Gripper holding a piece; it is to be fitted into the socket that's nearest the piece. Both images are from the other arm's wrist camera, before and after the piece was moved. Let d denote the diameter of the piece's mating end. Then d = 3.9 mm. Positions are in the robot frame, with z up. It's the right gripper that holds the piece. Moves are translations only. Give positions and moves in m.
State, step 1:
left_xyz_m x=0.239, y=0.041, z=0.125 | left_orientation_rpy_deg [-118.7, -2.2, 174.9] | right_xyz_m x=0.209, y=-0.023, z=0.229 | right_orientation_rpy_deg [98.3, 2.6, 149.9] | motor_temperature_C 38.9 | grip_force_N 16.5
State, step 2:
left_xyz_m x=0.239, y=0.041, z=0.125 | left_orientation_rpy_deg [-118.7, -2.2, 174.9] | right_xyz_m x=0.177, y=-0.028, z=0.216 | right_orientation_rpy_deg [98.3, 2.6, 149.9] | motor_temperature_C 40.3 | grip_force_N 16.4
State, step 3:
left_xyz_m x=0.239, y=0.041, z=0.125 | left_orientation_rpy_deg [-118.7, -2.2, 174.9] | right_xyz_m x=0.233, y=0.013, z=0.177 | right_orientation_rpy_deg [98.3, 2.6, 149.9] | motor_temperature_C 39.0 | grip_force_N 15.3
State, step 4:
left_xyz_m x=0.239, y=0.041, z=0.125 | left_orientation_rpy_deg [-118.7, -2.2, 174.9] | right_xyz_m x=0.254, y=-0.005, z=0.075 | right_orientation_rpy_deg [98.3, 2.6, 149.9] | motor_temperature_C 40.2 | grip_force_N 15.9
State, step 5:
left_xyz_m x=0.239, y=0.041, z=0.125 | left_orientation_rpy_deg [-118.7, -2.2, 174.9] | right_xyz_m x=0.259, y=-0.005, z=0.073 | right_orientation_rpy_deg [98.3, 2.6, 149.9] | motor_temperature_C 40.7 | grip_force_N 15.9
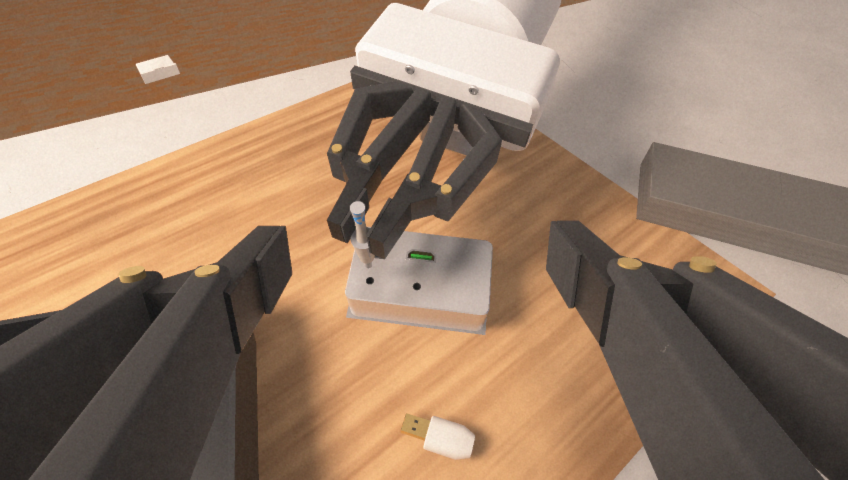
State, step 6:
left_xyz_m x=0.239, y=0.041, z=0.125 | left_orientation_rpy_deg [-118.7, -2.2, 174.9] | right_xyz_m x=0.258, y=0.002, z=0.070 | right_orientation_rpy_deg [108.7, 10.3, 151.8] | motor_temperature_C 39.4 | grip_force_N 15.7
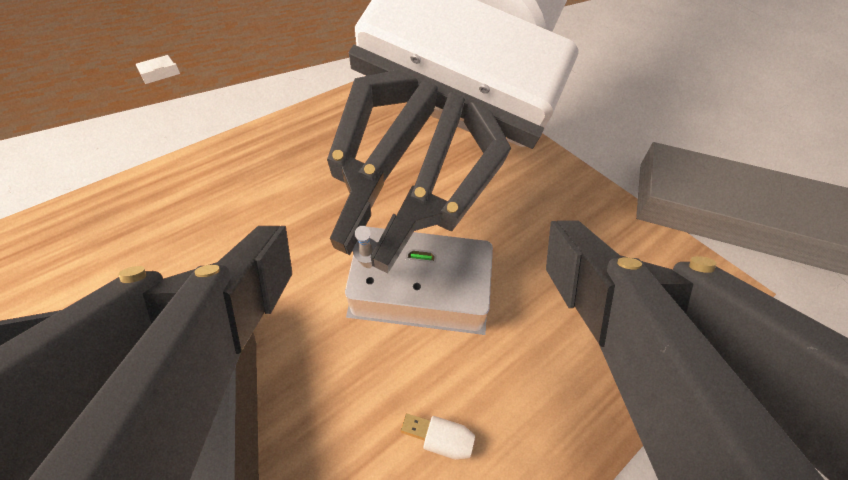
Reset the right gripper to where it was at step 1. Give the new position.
x=0.209, y=-0.023, z=0.229

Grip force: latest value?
15.7 N

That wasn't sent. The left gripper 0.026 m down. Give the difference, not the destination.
x=0.000, y=0.000, z=-0.026
